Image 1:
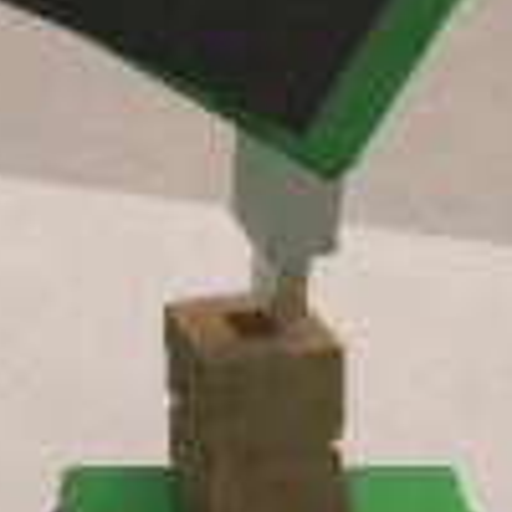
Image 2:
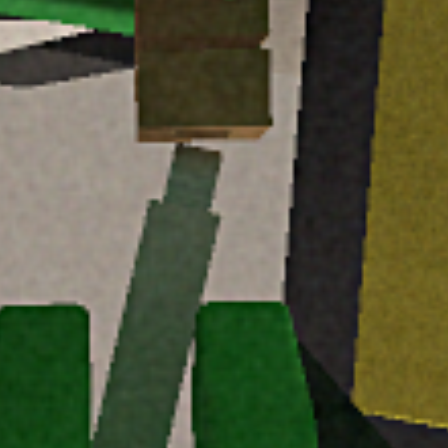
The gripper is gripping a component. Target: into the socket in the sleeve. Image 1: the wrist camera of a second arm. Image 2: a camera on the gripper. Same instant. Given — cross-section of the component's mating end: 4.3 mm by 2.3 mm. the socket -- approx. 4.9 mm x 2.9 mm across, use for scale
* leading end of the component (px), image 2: (199, 149)
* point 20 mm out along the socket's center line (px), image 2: (205, 358)
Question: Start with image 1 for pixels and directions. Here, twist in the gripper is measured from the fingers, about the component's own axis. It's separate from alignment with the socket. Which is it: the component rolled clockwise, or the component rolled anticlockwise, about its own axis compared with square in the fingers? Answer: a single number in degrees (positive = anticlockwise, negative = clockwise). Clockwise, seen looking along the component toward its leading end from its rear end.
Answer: 4.2
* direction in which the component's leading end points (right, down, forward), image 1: [-0.03, 0.80, 0.60]
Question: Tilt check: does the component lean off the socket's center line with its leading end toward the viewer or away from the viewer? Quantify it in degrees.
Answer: 13.7° away
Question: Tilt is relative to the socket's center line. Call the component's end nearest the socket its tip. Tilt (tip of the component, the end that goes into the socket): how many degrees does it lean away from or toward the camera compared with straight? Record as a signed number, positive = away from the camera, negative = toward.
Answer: 13.7°
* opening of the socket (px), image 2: (201, 134)
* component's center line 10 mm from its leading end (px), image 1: (287, 176)
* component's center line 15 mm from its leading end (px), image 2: (162, 309)
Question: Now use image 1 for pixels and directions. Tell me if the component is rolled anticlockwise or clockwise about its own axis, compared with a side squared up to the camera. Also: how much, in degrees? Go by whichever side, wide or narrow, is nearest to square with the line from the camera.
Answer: Hard to tell from this view: somewhere between 1.0° clockwise and 36.0° anticlockwise. A closer look or another angle would help.
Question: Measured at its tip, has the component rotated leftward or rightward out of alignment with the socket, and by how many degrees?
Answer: Leftward, 4.1°
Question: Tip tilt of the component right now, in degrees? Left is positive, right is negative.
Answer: +4.1°
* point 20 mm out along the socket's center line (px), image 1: (243, 25)
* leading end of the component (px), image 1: (277, 304)
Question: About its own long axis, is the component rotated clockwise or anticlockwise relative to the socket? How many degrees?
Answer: 4.2° anticlockwise
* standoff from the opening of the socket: 1.1 mm
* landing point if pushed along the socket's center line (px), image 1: (277, 319)
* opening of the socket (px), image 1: (250, 323)
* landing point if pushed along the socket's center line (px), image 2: (199, 137)
